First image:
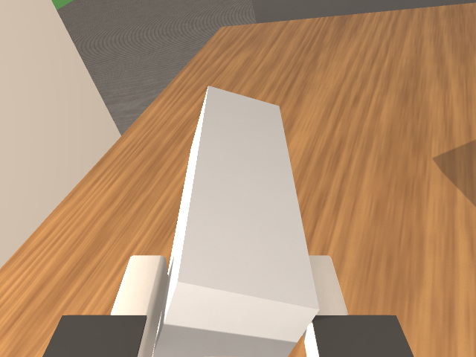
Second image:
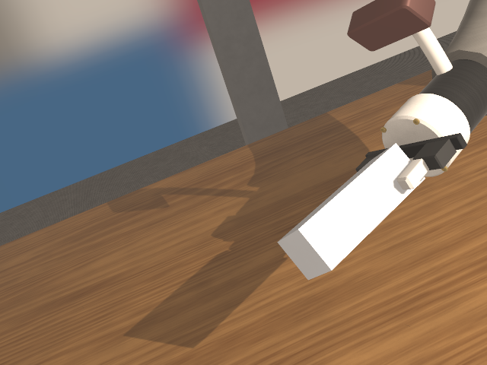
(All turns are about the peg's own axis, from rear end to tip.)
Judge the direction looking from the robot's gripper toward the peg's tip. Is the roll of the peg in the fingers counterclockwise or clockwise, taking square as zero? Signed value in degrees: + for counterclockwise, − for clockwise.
-17
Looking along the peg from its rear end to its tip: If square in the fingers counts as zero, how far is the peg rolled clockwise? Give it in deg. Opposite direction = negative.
17
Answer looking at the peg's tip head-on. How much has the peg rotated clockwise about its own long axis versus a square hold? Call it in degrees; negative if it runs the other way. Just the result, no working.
-17
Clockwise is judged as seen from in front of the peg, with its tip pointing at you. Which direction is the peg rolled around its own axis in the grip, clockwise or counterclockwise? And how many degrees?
counterclockwise, 17 deg
